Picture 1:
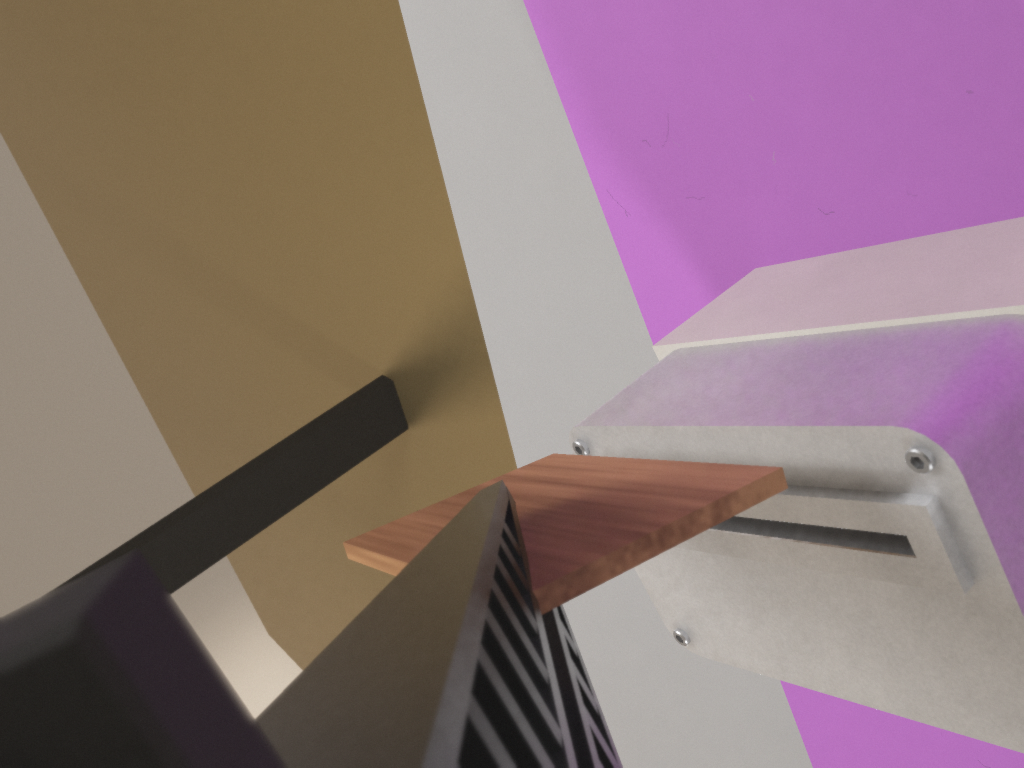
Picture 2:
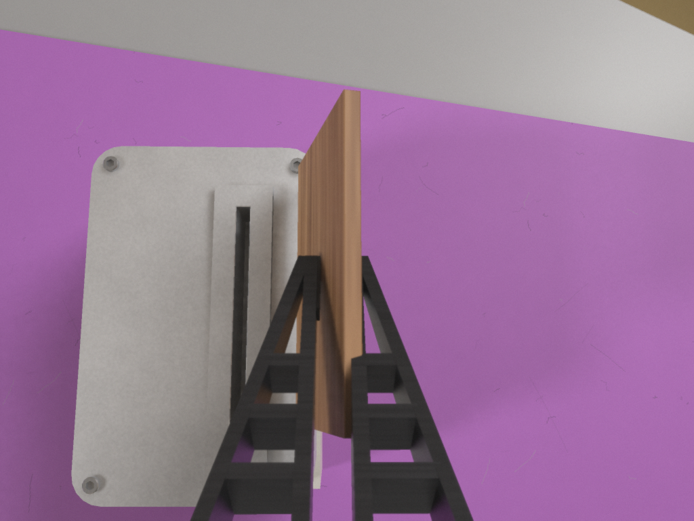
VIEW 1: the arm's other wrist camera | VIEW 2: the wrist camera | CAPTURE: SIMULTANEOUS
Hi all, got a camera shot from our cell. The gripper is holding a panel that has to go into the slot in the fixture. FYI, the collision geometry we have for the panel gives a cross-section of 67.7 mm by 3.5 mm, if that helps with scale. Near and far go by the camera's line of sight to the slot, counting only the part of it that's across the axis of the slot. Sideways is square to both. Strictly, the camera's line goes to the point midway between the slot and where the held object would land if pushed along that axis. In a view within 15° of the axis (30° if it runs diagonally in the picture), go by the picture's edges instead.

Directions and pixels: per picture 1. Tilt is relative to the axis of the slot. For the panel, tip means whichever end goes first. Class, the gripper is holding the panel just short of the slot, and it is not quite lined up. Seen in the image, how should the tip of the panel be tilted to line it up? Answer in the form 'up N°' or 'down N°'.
up 12°
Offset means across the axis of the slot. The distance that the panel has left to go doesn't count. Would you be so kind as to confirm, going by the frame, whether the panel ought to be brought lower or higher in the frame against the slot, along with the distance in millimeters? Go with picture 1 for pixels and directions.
Lower, 19.9 mm
